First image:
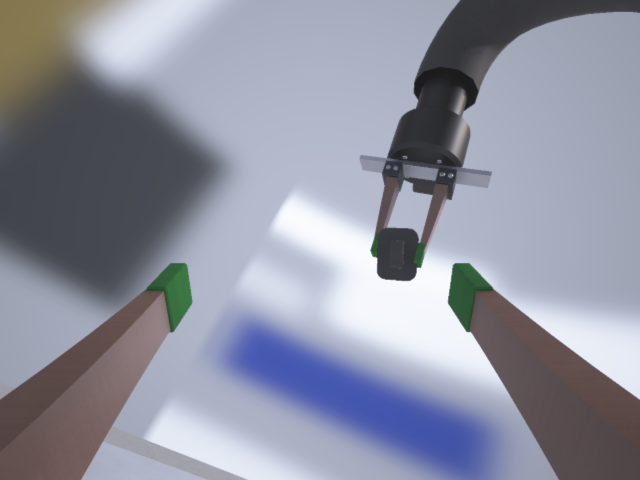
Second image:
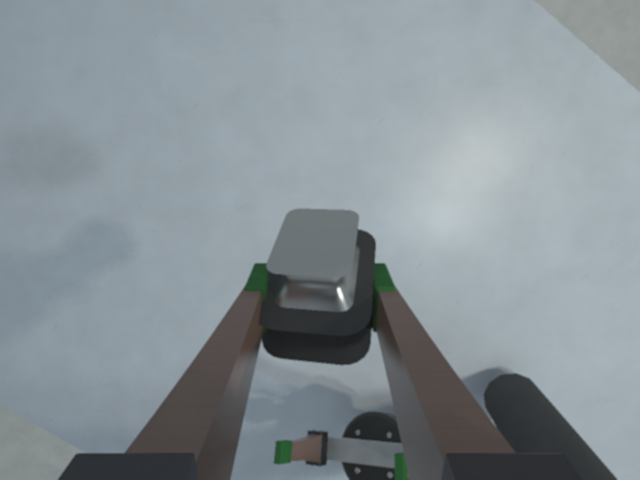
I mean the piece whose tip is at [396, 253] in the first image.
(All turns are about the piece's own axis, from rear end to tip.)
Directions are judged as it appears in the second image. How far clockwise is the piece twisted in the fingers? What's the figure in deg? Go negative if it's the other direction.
9
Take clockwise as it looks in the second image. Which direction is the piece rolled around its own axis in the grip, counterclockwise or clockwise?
Clockwise
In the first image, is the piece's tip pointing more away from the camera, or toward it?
Toward
